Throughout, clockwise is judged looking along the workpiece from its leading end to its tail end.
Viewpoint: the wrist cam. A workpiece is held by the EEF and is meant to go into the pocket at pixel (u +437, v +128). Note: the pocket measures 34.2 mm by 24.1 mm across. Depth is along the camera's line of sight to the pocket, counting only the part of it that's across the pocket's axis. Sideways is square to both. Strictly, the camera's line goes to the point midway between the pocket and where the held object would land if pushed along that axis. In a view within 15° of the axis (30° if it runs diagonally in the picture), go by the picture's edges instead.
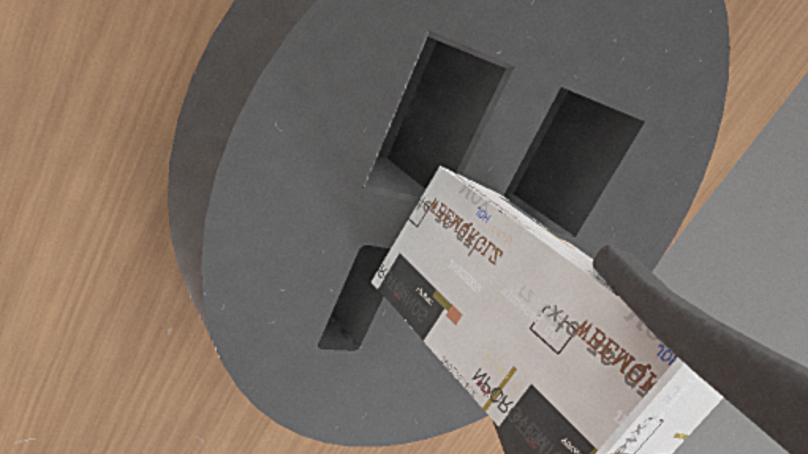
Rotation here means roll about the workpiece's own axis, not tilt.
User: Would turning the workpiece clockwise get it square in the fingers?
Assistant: Yes
